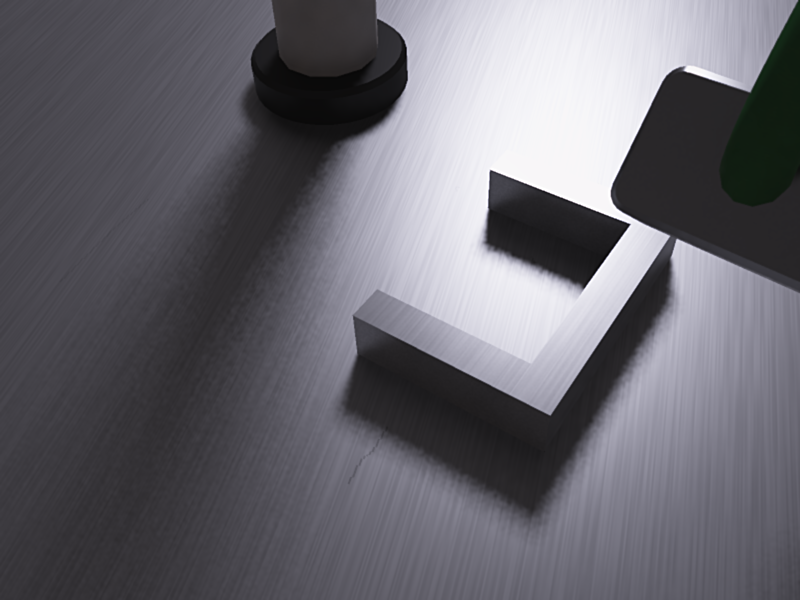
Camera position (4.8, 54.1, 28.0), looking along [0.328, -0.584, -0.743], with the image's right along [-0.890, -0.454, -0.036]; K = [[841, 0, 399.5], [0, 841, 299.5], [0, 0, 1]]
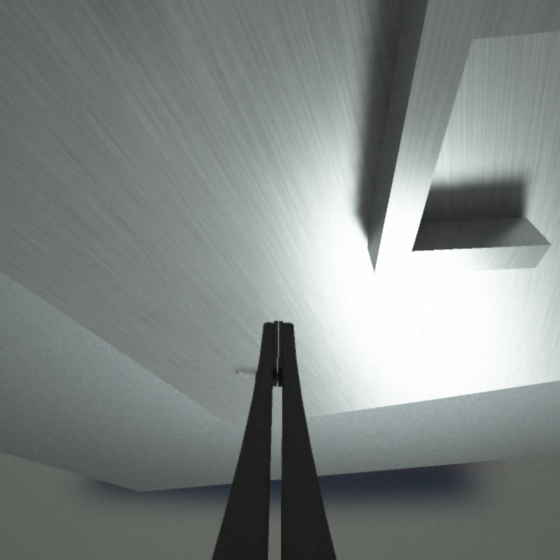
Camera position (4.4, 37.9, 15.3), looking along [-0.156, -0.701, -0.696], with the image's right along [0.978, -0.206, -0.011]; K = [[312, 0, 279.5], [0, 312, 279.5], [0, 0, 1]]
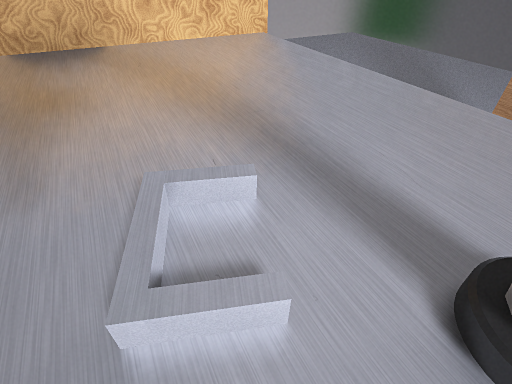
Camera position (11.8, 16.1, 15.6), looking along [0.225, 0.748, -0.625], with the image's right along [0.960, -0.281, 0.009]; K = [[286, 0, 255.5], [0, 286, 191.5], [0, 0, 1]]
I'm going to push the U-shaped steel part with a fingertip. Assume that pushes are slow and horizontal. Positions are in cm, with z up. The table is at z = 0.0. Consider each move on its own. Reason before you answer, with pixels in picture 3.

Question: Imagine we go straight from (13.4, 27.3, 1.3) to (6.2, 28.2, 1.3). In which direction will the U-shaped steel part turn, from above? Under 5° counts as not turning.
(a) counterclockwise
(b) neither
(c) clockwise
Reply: Center of mass: (184, 236)
Path: (229, 259) to (103, 275)
Looking along the push, its line passes 2.5 cm left of the center of mass.
Pushing on the left turns it clockwise.
Answer: c

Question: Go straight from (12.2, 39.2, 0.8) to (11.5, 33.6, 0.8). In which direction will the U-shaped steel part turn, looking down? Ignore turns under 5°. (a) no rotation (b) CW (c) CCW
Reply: Center of mass: (184, 236)
Path: (189, 166) to (187, 206)
The line of the push goes through the center of mass.
That leaves almost no lever to turn it.
Answer: a
